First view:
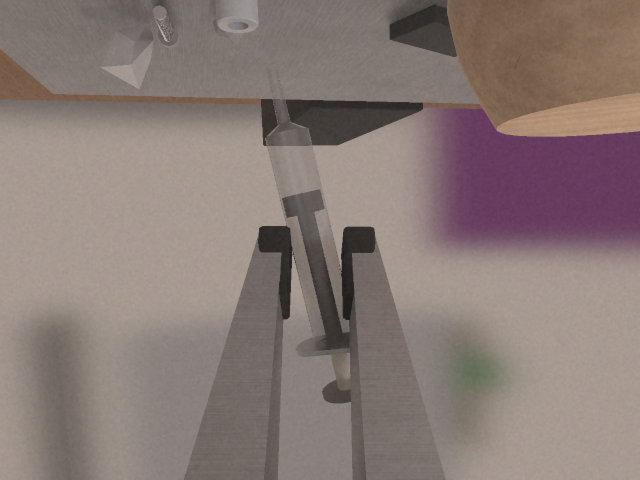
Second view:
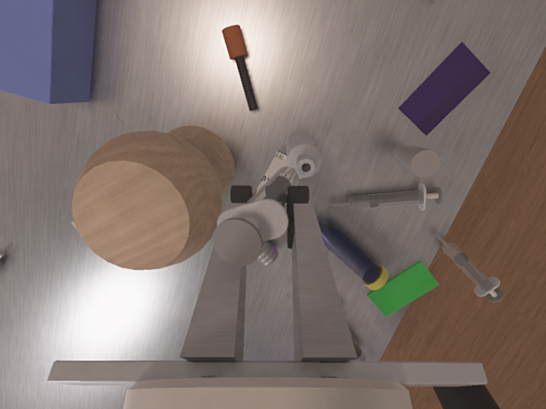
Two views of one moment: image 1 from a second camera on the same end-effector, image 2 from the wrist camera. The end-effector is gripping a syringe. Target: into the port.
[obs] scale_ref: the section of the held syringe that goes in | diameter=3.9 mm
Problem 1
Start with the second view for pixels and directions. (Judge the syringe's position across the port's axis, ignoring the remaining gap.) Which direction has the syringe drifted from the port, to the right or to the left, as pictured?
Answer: It has drifted to the left.
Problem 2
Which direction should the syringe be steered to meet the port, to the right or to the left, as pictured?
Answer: It should be steered to the right.
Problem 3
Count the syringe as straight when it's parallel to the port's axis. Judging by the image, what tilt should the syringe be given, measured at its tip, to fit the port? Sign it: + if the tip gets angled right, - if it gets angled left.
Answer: -10.9°
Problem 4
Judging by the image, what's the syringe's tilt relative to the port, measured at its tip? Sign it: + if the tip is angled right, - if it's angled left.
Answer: 10.9°
